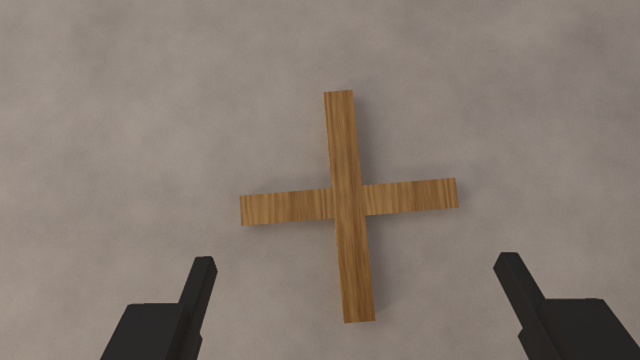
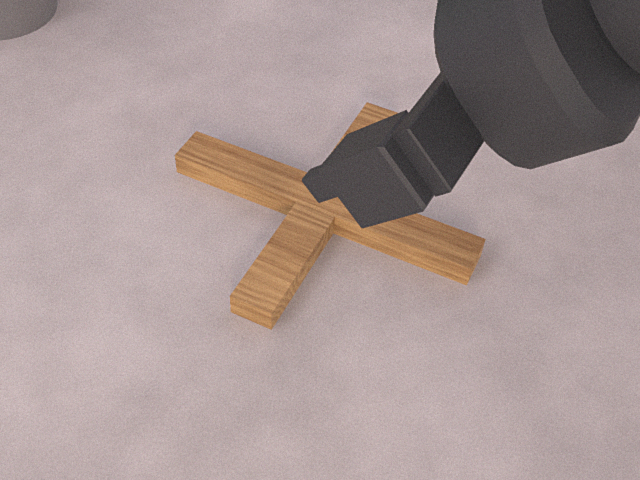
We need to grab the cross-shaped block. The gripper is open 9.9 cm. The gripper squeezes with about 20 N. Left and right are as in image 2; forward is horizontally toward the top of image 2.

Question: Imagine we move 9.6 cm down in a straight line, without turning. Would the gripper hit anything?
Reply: Yes.
